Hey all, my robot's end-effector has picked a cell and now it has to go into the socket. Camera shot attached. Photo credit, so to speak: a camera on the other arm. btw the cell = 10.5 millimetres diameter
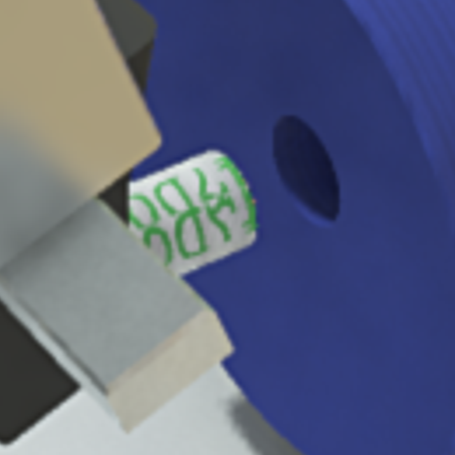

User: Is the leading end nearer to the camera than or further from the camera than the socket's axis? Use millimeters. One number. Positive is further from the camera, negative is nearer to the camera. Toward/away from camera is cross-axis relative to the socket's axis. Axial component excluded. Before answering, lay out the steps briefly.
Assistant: Leading end at (231, 197), socket at (305, 170)
Gap along the axis ≈ 10.2 mm
Pushed straight in, it lands at (311, 163)
Its miss has a component of 8.2 px nearer to the camera
Scale that way ≈ 4.34 px/mm
Offset = 8.2 / 4.34 = 1.9 mm
Final answer: -1.9
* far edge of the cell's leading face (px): (212, 205)
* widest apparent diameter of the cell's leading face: 97 px
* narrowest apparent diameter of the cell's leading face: 42 px
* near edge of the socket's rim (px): (331, 160)
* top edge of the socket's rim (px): (282, 116)
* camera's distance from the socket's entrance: 30.9 cm
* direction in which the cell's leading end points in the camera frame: [0.84, -0.31, 0.45]
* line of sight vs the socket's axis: 63 deg
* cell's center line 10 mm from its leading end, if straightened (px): (150, 232)
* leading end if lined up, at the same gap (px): (225, 204)
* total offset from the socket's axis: 1.9 mm
